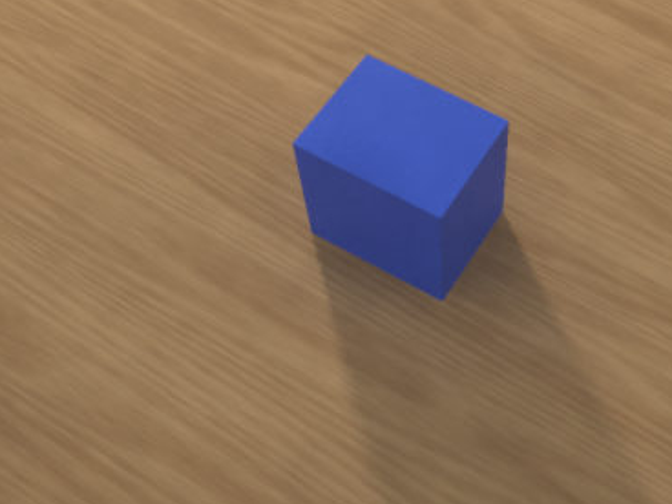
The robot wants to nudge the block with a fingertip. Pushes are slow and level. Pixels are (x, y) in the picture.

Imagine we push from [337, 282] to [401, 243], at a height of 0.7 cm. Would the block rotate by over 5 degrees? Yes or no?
Yes
